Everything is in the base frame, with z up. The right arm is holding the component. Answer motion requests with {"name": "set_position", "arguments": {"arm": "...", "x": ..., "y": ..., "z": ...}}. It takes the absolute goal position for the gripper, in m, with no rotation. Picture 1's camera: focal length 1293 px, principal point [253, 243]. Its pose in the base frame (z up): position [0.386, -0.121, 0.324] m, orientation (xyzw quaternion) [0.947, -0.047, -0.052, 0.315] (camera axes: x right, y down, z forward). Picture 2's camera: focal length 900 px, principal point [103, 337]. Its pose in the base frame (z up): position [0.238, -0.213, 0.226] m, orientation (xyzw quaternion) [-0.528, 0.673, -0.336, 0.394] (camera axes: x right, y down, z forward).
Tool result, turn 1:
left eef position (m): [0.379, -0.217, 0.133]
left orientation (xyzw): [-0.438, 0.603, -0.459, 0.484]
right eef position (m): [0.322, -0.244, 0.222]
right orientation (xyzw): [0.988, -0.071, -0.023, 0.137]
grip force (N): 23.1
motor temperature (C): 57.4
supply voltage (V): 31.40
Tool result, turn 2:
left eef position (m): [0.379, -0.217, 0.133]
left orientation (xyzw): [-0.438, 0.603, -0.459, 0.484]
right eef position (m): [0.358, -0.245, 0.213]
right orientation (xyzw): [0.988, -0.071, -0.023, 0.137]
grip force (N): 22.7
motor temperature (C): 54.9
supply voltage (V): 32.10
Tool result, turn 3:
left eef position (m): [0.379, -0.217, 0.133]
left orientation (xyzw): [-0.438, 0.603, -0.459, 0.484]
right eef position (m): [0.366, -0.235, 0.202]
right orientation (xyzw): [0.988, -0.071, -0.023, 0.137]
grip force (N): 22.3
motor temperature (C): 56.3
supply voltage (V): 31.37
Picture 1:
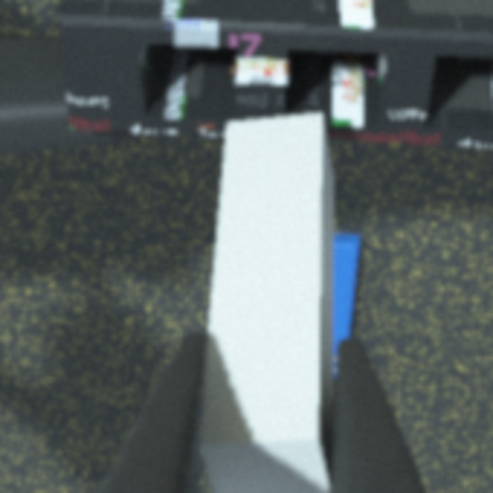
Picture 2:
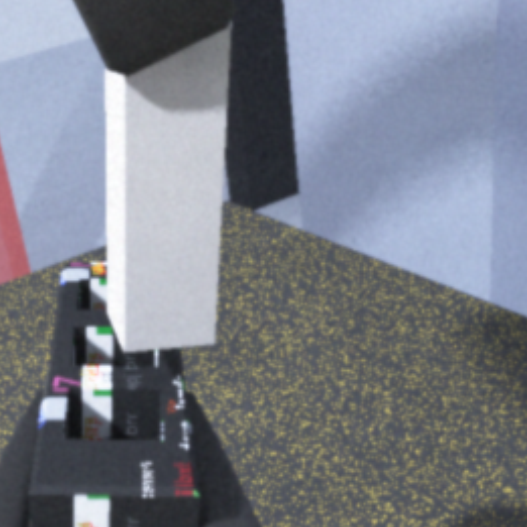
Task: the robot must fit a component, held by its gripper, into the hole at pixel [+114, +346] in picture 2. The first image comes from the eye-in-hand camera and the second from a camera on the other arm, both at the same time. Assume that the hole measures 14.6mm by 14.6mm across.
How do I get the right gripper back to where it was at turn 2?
{"name": "set_position", "arguments": {"arm": "right", "x": 0.358, "y": -0.245, "z": 0.213}}
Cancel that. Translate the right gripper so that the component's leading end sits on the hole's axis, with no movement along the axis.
{"name": "set_position", "arguments": {"arm": "right", "x": 0.374, "y": -0.229, "z": 0.203}}
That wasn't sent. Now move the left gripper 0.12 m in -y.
{"name": "set_position", "arguments": {"arm": "left", "x": 0.379, "y": -0.337, "z": 0.133}}
